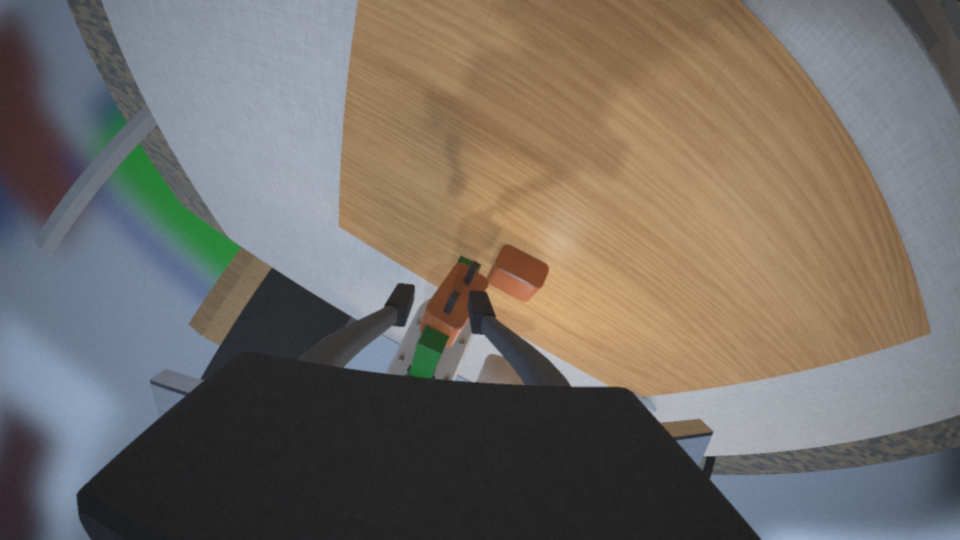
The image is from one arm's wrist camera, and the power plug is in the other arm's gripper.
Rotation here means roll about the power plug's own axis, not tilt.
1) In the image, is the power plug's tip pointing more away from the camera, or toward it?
Toward

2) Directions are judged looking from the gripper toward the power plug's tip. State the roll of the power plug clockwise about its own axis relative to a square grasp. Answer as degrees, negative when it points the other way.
-8

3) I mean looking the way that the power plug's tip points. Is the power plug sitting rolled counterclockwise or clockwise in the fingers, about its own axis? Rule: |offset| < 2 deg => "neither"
Counterclockwise

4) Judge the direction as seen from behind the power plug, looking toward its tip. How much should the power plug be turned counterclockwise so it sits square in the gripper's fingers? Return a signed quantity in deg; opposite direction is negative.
-8

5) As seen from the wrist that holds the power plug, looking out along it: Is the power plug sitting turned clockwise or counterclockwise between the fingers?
Counterclockwise
